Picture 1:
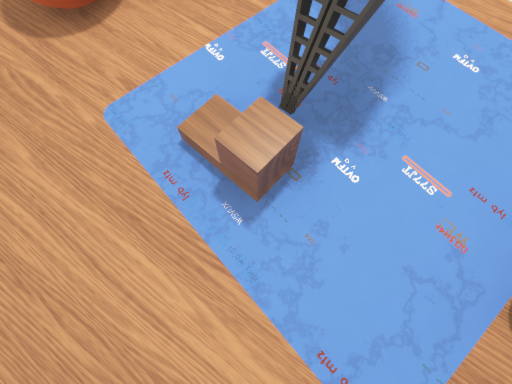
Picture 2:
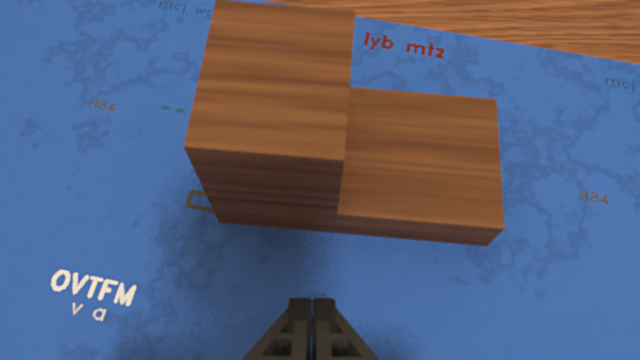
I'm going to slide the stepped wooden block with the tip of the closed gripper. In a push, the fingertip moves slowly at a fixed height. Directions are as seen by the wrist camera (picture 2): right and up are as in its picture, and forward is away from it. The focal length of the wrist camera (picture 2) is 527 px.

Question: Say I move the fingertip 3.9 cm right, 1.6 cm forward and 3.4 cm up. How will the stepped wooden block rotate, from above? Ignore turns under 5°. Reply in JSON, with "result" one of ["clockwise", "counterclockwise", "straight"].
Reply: {"result": "counterclockwise"}
